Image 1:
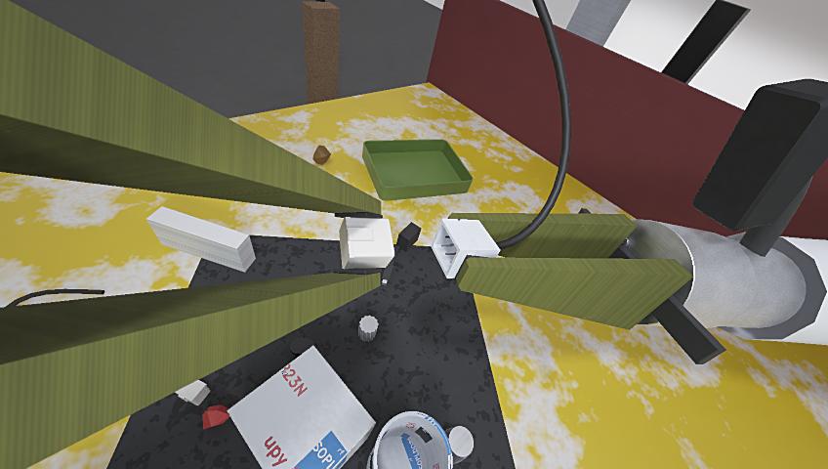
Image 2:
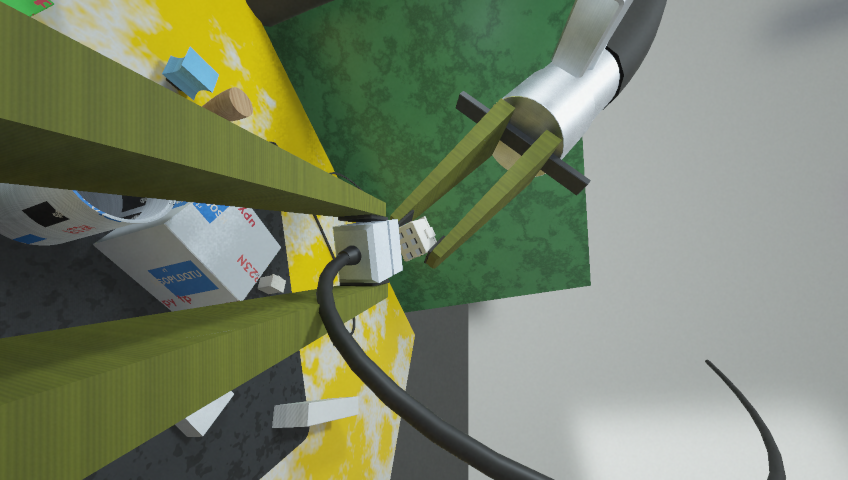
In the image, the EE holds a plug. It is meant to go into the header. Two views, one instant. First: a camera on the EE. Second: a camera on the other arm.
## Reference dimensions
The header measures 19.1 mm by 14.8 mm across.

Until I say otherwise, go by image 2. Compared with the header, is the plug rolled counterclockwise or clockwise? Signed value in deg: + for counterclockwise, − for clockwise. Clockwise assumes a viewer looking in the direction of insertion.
-21
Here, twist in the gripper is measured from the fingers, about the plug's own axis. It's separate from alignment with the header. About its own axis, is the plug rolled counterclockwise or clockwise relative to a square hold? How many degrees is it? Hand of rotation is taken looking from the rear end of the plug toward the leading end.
27° counterclockwise
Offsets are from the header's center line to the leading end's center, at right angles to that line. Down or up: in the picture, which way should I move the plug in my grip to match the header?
up
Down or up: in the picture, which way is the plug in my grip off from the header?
down
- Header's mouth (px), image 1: (444, 247)
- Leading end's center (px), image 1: (386, 243)
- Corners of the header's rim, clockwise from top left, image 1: (442, 223), (457, 250), (446, 272), (432, 245)
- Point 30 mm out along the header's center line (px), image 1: (386, 247)
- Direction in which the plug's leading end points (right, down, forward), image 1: [0.91, 0.02, 0.42]
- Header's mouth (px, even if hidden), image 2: (382, 245)
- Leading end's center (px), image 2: (408, 241)
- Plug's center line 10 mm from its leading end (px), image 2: (415, 239)
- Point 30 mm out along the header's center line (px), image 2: (408, 236)
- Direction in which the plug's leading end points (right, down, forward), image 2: [-0.36, 0.15, -0.92]
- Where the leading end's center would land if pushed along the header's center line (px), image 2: (383, 251)
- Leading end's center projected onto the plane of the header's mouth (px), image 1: (442, 243)
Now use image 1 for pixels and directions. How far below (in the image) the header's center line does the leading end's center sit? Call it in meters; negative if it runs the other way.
-0.002
